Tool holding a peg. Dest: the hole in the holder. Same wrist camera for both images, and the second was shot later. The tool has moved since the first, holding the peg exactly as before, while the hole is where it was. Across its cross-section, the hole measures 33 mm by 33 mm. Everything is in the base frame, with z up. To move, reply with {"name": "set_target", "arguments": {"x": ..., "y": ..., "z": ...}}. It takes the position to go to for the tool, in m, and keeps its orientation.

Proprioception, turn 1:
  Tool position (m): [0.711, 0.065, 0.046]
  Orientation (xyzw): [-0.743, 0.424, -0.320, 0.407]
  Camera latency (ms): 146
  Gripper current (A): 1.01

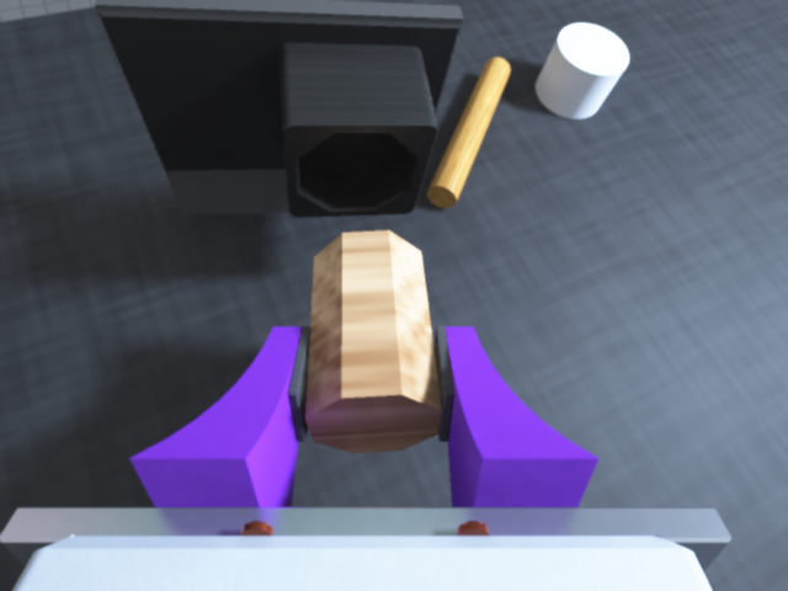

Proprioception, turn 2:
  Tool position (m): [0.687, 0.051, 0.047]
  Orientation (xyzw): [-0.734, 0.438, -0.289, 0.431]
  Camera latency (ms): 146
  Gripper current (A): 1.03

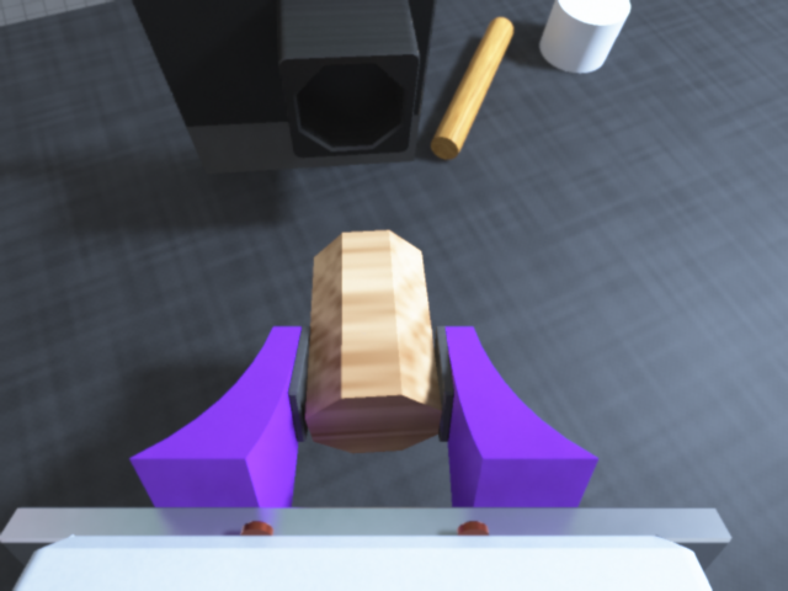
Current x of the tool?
0.687
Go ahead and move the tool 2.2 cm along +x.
{"name": "set_target", "arguments": {"x": 0.709, "y": 0.051, "z": 0.047}}
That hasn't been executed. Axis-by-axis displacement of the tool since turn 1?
[-0.024, -0.014, 0.001]
